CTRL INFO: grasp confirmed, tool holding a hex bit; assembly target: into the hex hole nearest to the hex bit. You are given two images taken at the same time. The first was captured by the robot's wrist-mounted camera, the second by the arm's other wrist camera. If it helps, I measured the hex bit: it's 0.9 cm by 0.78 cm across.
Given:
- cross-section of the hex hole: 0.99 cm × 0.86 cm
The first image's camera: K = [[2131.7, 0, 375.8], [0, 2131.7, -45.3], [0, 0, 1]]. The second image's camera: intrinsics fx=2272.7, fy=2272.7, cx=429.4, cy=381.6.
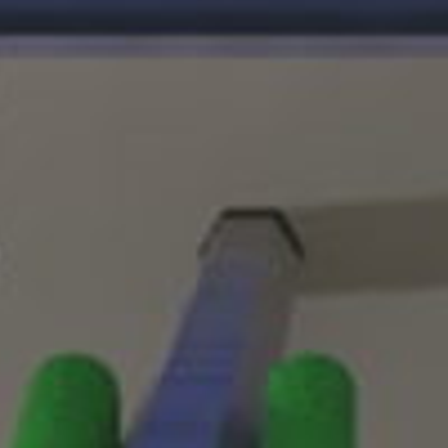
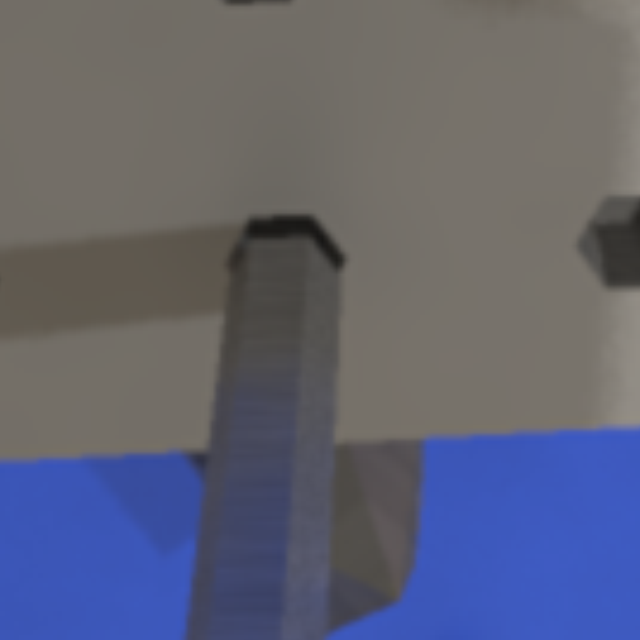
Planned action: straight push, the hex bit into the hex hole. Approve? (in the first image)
Yes. It's lined up and straight, so push it straight in.

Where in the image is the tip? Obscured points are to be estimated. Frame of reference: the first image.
(250, 259)

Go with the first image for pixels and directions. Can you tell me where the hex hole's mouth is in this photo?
(252, 254)

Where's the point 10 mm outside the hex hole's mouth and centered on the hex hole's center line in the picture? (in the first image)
(245, 275)

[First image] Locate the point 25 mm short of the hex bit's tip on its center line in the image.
(233, 316)

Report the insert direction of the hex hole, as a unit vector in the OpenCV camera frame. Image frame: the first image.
[0.00, -0.04, 1.00]

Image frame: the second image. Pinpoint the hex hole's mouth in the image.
(285, 262)

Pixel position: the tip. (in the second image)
(285, 277)

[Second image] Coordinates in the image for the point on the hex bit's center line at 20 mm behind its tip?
(273, 420)

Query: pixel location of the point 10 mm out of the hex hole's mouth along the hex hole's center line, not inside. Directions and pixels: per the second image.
(280, 329)

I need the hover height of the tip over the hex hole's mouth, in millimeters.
2.4

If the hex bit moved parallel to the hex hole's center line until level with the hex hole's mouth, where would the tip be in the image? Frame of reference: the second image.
(286, 262)

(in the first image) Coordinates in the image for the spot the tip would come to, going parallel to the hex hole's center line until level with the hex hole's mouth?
(251, 254)
